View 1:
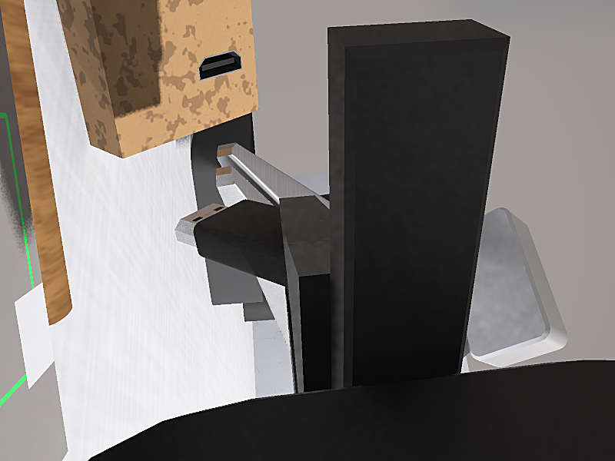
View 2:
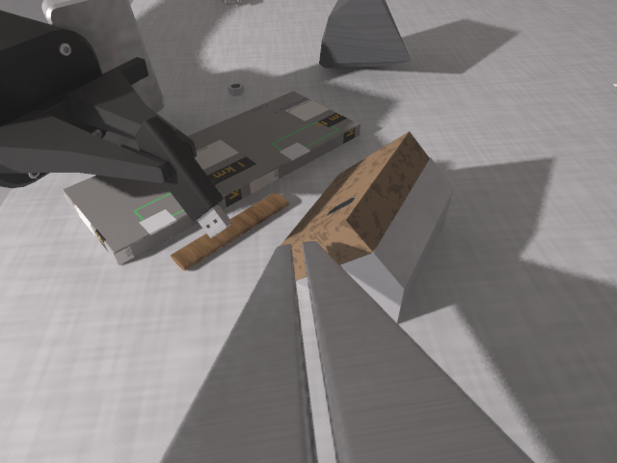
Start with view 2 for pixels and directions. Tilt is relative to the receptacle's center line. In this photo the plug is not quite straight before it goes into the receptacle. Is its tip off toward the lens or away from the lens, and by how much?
Toward the lens, 5°
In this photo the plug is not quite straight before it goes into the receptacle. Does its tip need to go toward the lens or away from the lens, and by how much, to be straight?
Away from the lens, 5°
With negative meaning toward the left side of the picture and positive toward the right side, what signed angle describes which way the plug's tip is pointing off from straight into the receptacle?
-6°
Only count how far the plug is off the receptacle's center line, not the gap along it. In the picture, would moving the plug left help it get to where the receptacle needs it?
No
